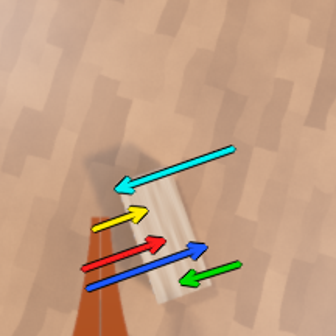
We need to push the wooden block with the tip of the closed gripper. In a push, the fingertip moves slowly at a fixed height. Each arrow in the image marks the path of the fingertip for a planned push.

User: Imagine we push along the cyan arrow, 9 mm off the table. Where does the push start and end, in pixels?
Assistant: From (232, 149) to (118, 189)

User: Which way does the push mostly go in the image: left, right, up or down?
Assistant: left

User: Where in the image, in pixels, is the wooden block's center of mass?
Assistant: (161, 230)

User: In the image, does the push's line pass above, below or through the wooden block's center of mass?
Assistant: Above it

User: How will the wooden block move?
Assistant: It slides, and turns counterclockwise by about 50° (seen from above).
